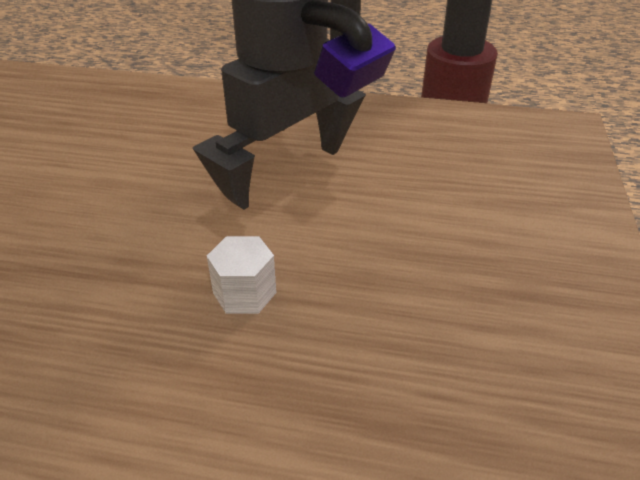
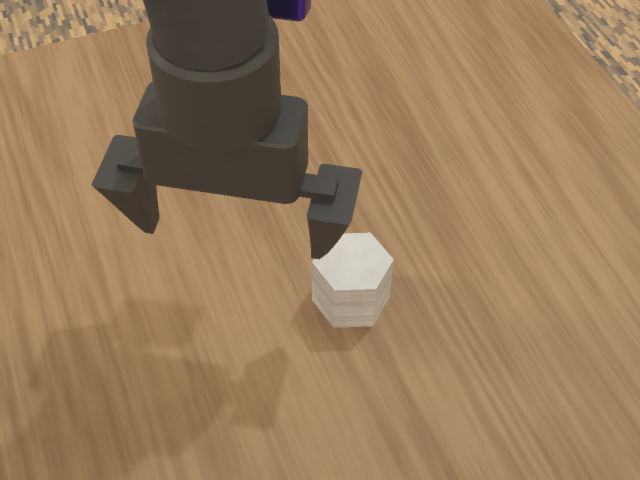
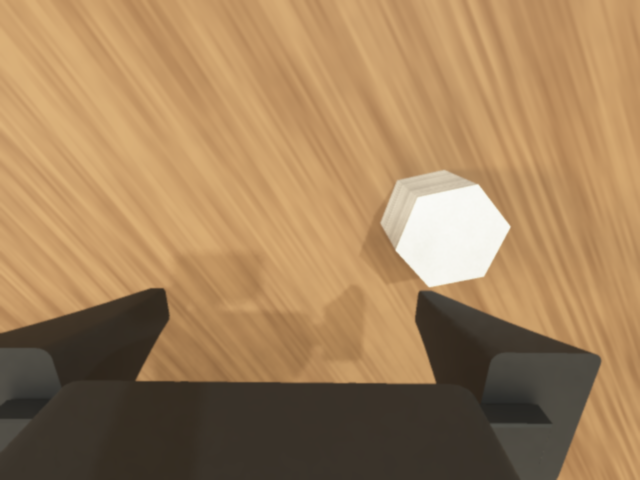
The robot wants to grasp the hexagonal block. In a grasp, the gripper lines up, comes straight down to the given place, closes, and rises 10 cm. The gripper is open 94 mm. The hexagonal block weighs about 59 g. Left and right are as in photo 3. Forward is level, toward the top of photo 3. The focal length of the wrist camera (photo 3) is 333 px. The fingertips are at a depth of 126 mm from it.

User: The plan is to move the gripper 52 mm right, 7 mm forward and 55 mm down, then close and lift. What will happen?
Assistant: It's held firmly, and lifts cleanly.

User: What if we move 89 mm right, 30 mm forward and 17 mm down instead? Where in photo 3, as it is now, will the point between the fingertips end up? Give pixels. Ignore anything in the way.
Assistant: [519, 215]

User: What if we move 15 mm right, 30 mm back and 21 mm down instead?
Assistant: [329, 335]

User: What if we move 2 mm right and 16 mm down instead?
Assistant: [299, 284]

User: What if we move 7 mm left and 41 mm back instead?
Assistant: [277, 388]

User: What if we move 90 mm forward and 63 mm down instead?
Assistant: [297, 63]

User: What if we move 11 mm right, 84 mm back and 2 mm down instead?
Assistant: [321, 457]

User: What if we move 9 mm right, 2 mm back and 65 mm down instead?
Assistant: [316, 245]
